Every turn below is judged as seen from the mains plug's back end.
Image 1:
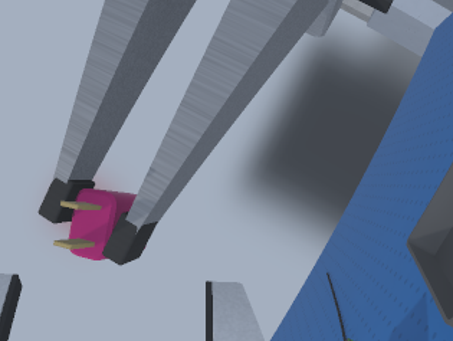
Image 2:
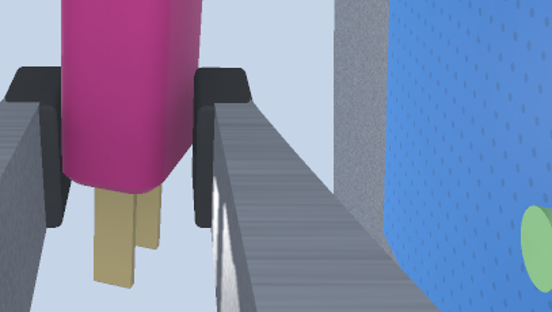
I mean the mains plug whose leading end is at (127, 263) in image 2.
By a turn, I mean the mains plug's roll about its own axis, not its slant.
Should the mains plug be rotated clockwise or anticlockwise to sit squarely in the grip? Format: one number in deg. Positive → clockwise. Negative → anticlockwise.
-18
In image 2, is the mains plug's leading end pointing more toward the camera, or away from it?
away
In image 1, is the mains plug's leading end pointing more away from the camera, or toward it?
toward
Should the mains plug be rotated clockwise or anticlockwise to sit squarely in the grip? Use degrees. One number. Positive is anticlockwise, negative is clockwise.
18
